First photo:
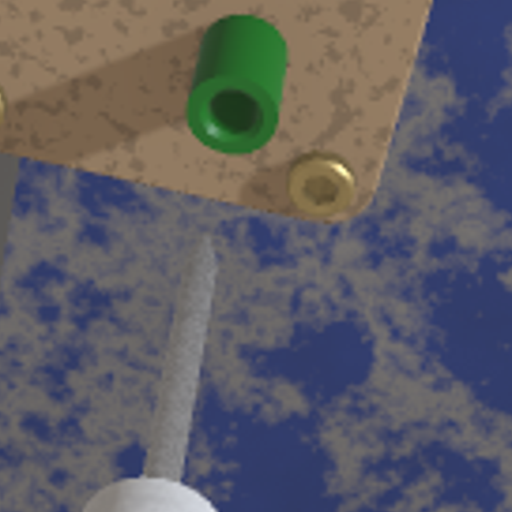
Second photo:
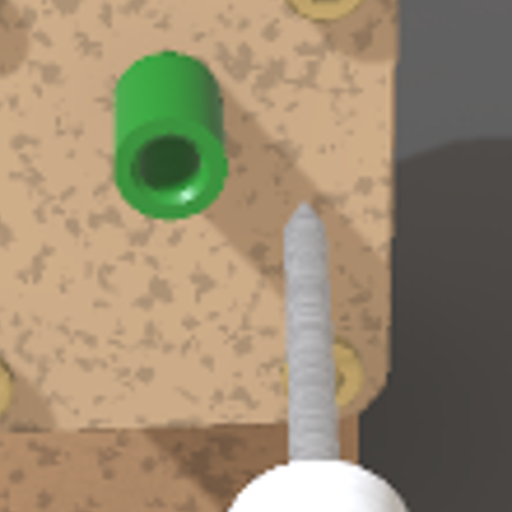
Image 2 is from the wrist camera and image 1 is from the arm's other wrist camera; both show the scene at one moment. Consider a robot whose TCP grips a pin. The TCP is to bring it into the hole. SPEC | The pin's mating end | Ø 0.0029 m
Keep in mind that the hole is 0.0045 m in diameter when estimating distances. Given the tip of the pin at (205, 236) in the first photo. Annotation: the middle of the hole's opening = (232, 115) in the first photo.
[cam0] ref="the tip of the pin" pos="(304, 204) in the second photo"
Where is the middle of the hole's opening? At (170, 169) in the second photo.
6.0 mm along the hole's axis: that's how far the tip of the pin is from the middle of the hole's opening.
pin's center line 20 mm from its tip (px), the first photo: (181, 370)
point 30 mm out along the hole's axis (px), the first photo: (192, 322)
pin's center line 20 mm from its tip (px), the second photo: (310, 354)
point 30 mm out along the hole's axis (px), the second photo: (178, 395)
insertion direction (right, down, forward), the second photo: [-0.01, -0.56, 0.83]
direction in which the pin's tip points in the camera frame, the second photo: [0.03, -0.55, 0.83]
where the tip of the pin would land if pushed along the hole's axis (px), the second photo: (298, 164)
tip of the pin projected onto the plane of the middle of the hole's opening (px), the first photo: (213, 198)

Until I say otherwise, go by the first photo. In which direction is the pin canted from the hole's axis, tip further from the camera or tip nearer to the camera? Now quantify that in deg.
3° further

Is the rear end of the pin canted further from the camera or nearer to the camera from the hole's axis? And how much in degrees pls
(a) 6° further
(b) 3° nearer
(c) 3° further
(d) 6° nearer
b

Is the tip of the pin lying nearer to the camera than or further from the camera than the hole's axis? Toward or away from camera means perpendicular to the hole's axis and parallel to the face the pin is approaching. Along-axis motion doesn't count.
further

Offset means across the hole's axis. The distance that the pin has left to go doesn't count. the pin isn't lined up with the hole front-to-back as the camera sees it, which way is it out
back, away from the camera
